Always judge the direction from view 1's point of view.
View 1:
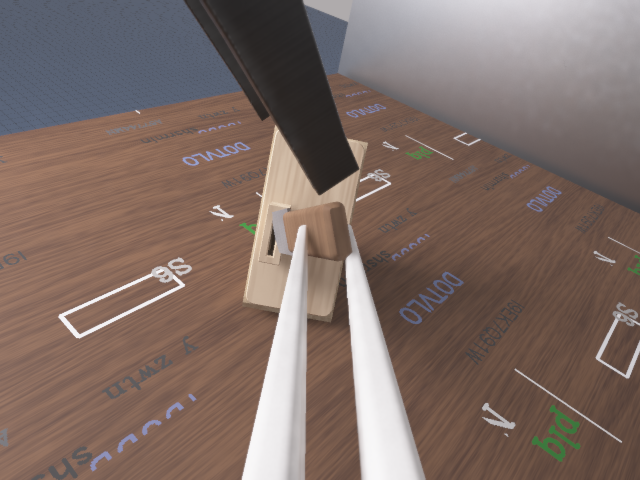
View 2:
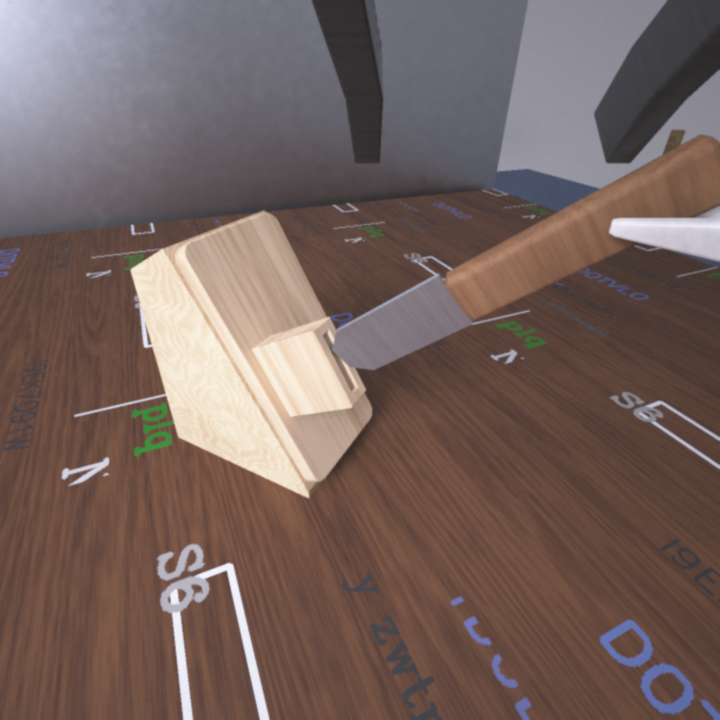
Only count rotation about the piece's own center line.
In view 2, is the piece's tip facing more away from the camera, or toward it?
Away

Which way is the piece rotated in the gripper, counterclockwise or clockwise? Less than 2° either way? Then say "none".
Counterclockwise
